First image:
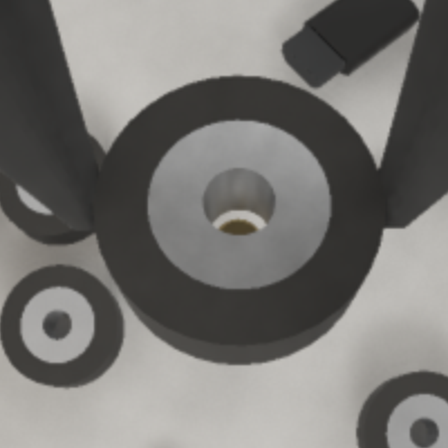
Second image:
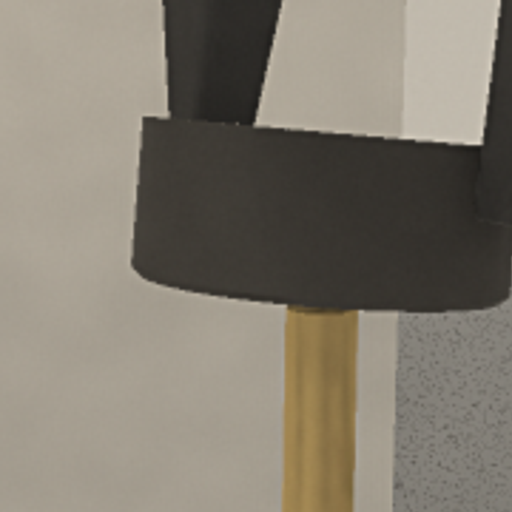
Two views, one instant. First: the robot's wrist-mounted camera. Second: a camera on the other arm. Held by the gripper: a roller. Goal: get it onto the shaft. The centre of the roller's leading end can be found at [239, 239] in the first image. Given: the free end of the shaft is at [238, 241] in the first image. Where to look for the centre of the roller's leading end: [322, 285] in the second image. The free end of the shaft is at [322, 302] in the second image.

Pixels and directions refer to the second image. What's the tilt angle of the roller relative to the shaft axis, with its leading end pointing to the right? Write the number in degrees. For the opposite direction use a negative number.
-4
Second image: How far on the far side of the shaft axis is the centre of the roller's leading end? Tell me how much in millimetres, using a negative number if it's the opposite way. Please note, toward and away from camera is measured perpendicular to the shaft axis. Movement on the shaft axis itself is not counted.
-0.2
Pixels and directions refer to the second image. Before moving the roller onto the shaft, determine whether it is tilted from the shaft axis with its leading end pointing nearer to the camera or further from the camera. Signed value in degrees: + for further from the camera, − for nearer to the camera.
-4
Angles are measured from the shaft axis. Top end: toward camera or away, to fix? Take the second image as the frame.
toward
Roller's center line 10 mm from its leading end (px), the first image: [239, 217]
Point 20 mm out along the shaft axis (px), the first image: [238, 207]
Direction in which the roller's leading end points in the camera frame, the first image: [0.02, 0.14, 0.99]
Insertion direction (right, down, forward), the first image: [0.02, 0.05, 1.00]
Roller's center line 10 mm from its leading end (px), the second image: [330, 191]
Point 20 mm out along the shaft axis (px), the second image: [326, 115]
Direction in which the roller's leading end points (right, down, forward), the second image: [-0.09, 1.00, 0.04]
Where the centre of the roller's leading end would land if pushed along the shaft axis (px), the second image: [322, 303]
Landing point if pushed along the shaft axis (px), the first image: [239, 242]
